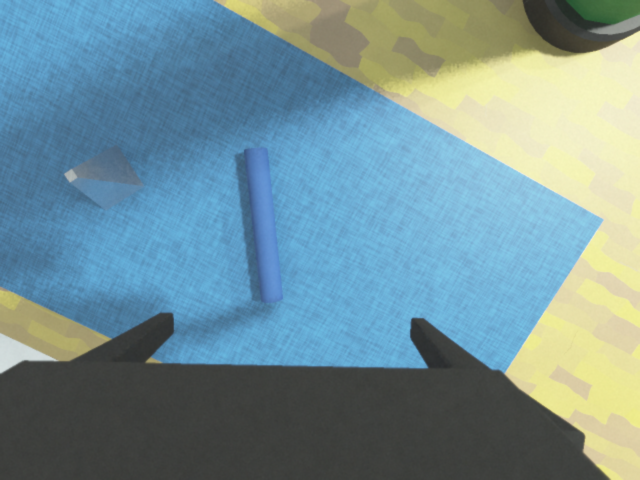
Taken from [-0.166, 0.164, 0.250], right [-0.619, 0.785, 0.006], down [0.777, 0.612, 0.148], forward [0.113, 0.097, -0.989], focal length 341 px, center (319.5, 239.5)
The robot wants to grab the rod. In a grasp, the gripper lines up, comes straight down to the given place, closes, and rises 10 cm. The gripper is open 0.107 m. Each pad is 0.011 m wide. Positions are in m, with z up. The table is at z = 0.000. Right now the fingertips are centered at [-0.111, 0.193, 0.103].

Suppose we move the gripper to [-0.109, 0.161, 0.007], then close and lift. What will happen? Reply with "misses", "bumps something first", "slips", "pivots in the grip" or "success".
success

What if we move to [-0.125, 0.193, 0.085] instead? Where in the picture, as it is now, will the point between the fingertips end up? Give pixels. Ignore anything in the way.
[312, 289]

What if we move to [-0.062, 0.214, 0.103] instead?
[264, 428]
